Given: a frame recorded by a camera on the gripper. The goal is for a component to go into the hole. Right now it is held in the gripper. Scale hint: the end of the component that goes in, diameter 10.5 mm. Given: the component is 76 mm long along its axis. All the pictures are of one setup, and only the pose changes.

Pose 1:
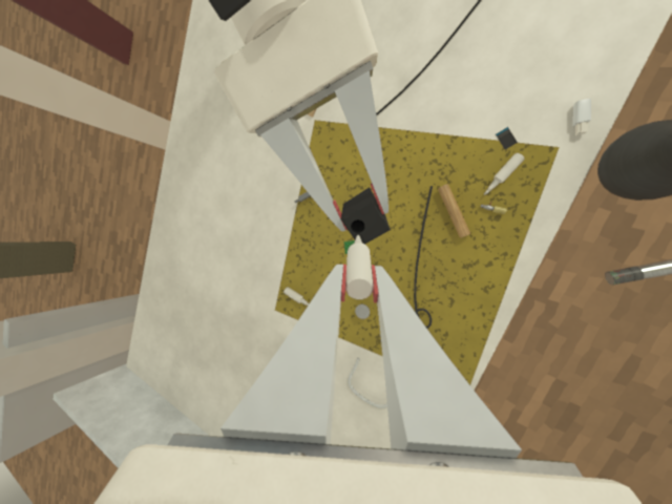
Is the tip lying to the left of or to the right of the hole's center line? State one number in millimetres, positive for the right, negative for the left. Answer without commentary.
0.0
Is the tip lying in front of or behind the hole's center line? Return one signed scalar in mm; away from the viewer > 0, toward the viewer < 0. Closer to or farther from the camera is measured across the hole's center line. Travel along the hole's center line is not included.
0.0
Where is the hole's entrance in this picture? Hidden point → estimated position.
[357, 226]
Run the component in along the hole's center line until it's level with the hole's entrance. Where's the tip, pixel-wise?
[357, 226]

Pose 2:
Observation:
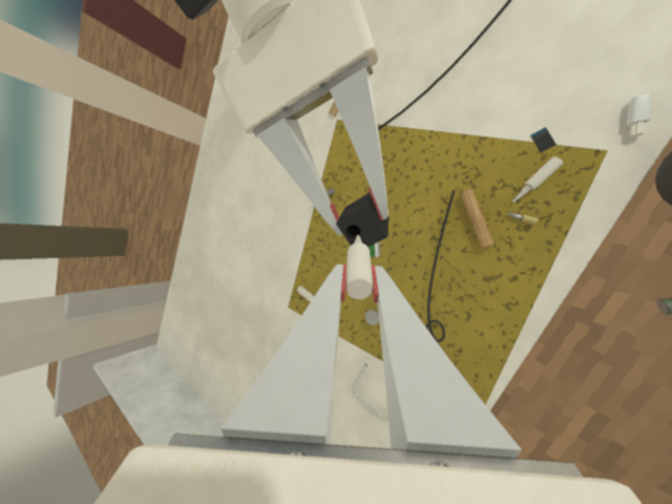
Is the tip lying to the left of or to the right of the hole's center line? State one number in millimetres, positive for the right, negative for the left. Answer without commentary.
5.4
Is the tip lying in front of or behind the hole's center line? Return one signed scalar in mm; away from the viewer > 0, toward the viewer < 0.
-1.6
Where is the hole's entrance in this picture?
[353, 231]
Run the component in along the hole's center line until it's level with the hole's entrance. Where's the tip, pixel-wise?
[359, 231]

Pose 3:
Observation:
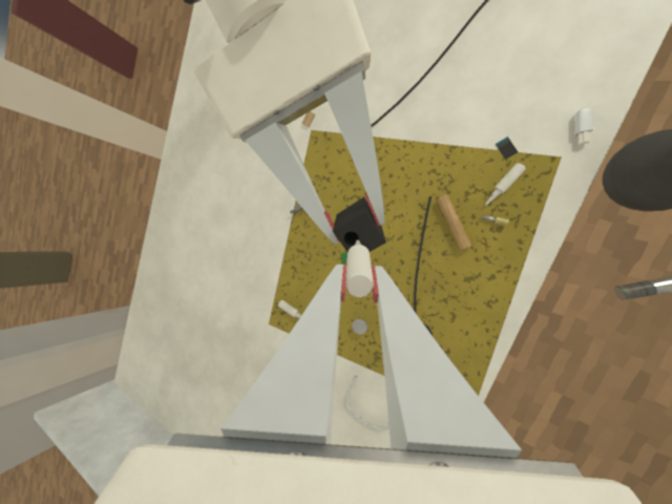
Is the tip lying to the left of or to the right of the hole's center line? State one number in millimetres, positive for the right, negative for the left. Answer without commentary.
5.8
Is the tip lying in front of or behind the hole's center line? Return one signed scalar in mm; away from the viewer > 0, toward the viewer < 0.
2.1
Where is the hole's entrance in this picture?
[351, 238]
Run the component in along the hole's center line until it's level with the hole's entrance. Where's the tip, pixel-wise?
[357, 240]

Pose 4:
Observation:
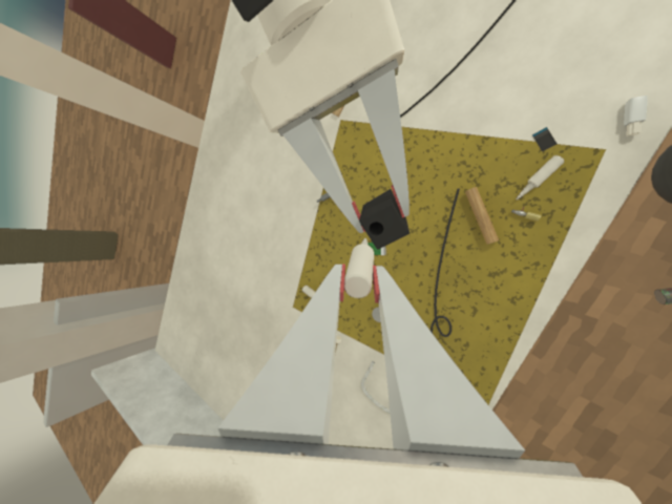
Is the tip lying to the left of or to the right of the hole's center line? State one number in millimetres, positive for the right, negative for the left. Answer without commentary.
-8.4
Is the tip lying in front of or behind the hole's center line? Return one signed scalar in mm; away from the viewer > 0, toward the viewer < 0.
3.0
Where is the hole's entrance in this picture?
[376, 228]
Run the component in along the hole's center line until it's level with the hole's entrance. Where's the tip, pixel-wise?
[366, 230]

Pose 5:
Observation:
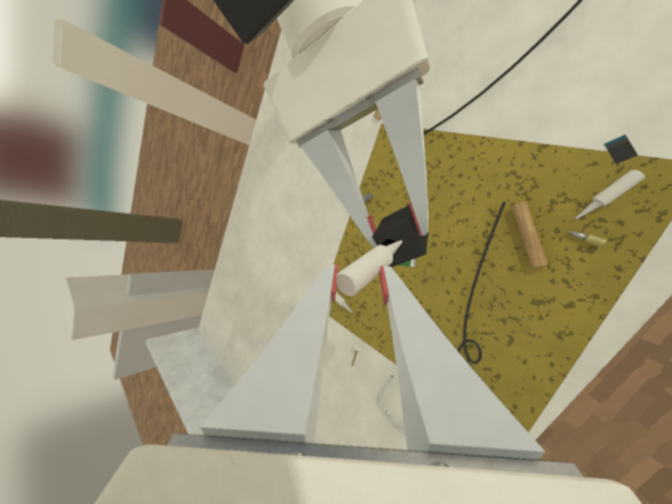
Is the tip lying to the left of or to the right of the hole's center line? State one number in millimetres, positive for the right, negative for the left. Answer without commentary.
7.6
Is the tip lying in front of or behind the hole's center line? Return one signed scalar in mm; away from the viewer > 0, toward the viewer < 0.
-10.6
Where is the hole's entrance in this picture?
[389, 246]
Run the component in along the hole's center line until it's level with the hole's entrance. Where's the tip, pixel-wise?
[401, 238]

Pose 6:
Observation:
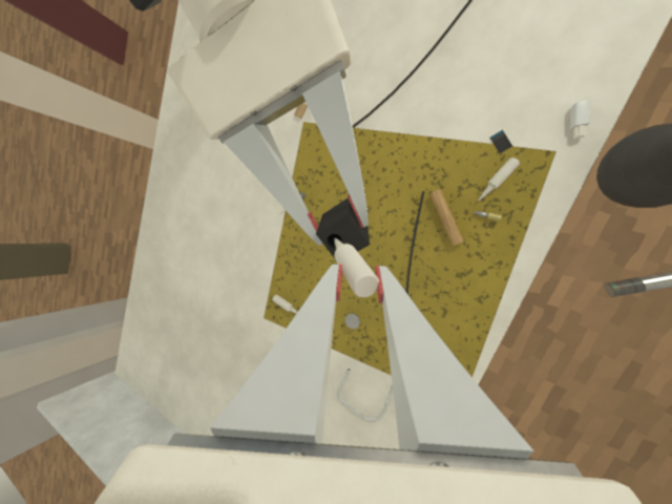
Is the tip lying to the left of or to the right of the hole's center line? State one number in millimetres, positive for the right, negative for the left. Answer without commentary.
0.8
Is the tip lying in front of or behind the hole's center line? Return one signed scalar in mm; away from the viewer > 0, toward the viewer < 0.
-1.6
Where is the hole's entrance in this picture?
[334, 241]
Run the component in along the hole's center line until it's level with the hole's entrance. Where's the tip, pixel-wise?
[335, 239]
